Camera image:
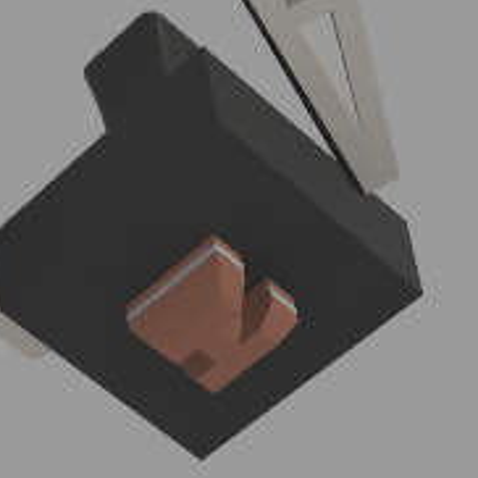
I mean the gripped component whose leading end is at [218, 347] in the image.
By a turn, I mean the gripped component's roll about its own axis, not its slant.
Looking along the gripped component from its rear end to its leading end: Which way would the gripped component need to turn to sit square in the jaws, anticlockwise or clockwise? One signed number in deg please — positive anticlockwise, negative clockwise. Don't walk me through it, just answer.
15

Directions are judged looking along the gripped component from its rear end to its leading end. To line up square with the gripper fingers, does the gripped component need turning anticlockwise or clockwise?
anticlockwise

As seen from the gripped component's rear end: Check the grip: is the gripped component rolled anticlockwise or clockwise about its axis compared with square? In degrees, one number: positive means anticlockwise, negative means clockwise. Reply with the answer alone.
-15
